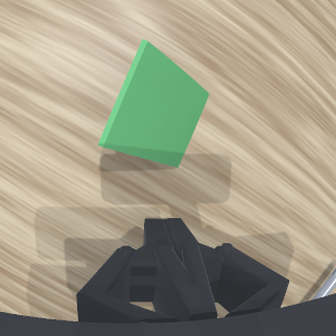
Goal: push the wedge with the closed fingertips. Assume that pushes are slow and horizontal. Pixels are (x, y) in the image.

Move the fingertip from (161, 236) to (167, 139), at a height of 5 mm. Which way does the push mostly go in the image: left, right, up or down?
up

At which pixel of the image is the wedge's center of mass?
(149, 109)

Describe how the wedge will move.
It slides, and turns counterclockwise by about 25° (seen from above).
